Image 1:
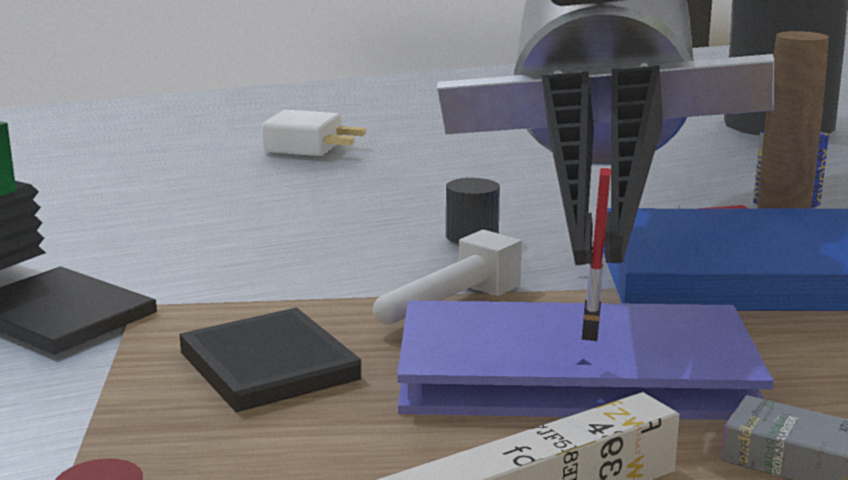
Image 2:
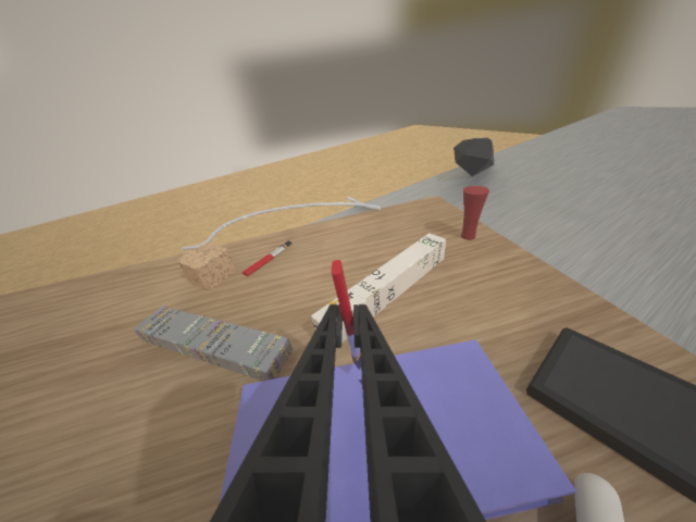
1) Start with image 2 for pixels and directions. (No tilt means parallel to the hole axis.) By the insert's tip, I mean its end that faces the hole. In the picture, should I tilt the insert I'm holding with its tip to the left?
Yes

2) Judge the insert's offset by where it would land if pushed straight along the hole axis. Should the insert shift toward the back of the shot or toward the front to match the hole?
Toward the front

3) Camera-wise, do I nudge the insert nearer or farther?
nearer

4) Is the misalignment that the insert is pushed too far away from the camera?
Yes

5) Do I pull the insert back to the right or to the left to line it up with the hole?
right

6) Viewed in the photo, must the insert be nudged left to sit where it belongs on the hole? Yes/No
No

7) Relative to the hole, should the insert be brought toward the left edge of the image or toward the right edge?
It should be brought toward the right edge.
